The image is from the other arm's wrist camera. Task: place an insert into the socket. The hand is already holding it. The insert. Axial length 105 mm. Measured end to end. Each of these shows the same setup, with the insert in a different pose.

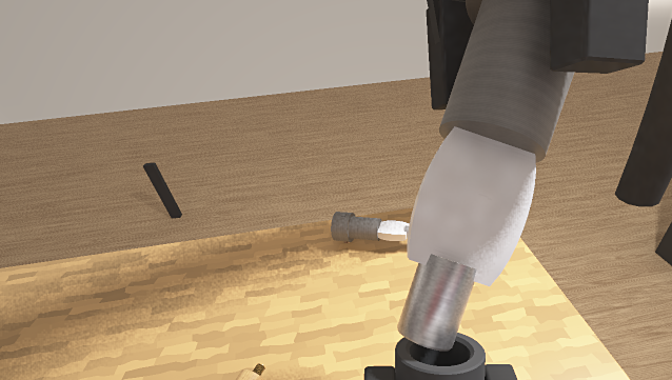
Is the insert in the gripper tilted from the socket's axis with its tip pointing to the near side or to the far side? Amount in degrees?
11 degrees to the near side

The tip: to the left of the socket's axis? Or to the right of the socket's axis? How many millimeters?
4.0 mm left

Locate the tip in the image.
(423, 338)

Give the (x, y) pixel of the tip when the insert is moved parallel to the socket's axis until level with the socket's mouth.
(423, 348)

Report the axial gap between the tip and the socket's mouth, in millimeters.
2.7

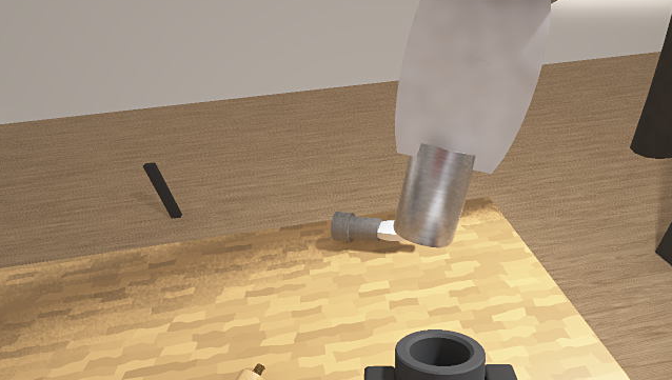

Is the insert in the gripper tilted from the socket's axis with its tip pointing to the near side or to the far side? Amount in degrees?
9 degrees to the far side

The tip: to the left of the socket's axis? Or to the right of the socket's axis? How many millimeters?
4.4 mm left

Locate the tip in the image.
(422, 235)

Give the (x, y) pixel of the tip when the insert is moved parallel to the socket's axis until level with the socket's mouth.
(422, 348)

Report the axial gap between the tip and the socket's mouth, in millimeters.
29.1

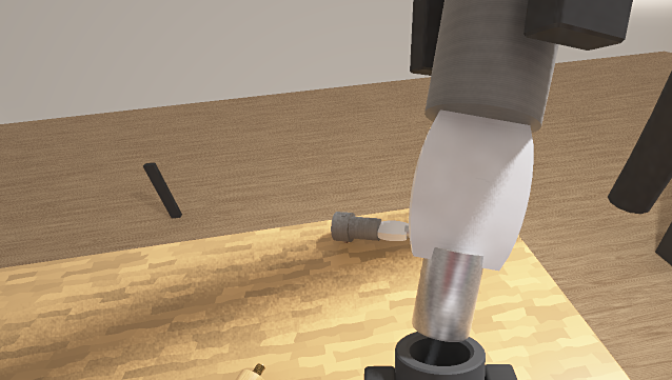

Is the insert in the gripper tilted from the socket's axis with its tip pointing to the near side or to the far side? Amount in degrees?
5 degrees to the near side

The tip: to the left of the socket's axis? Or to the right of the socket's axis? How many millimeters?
0.0 mm

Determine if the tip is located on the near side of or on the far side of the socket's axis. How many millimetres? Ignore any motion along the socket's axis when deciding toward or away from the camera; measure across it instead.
0.0 mm

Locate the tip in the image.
(439, 329)

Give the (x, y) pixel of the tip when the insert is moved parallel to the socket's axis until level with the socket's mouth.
(439, 348)

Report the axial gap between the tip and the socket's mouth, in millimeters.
4.9

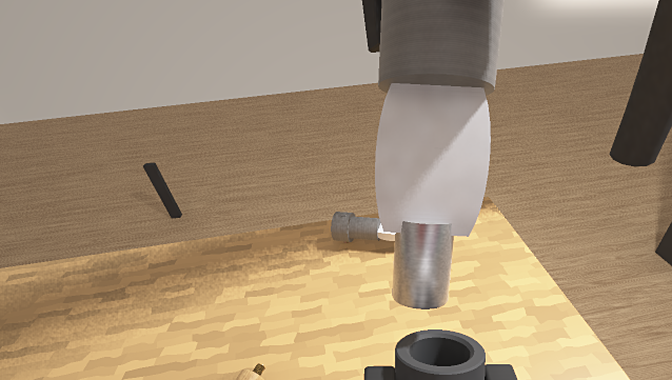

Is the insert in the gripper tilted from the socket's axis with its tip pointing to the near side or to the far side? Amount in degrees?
1 degree to the far side

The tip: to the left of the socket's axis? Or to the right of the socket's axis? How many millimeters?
5.2 mm left

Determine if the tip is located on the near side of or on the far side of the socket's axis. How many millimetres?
4.3 mm to the far side

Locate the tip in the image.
(419, 298)

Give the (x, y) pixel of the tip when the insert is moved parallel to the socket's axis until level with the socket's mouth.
(419, 339)

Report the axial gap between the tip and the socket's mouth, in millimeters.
11.5

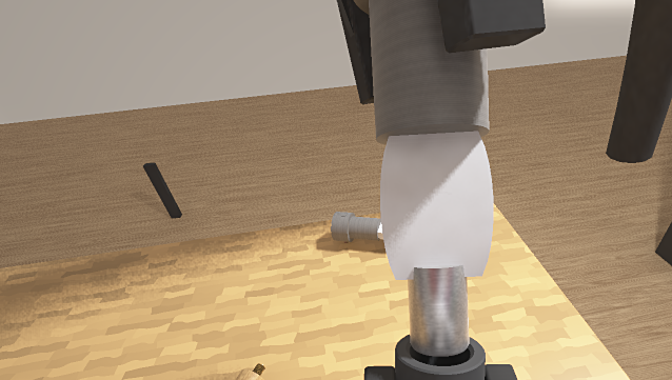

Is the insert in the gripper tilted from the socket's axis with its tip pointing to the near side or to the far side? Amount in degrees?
4 degrees to the near side

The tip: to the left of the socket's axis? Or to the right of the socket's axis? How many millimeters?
0.0 mm

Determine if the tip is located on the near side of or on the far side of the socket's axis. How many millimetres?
0.0 mm

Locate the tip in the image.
(439, 344)

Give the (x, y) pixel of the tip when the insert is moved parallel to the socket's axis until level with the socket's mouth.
(439, 348)

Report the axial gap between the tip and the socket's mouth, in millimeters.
1.0

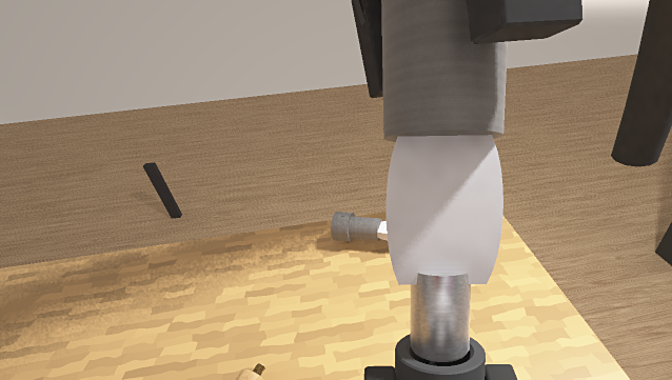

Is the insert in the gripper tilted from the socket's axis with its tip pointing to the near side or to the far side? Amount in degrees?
0 degrees

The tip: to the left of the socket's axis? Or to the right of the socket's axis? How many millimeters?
0.0 mm

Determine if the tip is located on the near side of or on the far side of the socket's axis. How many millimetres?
0.0 mm

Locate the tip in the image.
(439, 347)

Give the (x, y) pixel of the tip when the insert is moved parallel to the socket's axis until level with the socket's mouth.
(439, 348)

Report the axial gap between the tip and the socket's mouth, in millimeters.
0.1

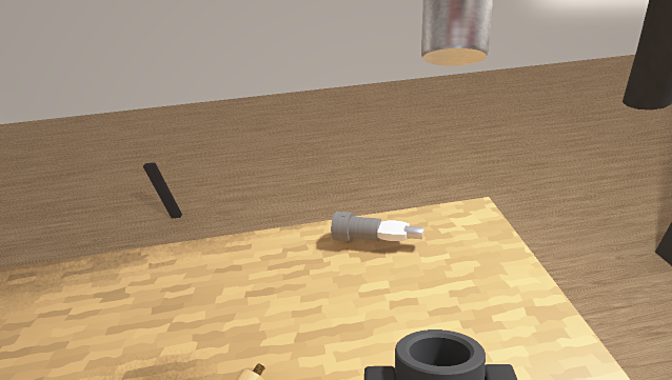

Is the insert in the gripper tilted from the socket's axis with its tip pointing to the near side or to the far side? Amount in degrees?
3 degrees to the far side

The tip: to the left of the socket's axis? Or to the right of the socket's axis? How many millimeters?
2.4 mm right

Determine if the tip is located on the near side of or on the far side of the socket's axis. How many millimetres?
1.8 mm to the far side

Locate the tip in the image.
(454, 57)

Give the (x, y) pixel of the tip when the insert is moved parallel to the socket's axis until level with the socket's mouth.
(448, 345)

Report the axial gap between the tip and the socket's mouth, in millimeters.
68.8

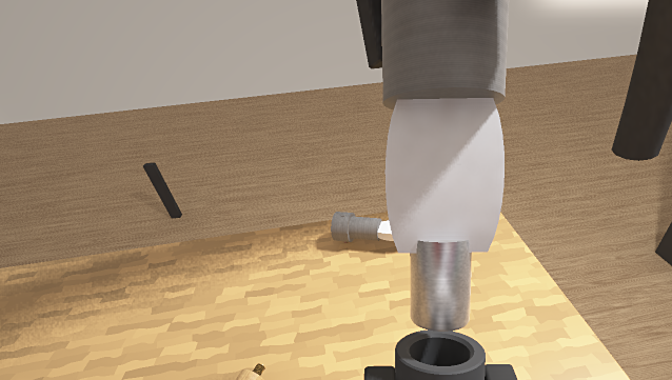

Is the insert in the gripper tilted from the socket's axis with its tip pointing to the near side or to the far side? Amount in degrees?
0 degrees

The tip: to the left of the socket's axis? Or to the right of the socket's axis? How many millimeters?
0.1 mm left

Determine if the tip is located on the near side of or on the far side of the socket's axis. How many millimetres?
0.1 mm to the far side

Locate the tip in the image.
(439, 319)

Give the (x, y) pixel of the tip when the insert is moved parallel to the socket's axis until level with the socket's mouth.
(439, 347)

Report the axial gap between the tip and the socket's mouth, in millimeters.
7.8
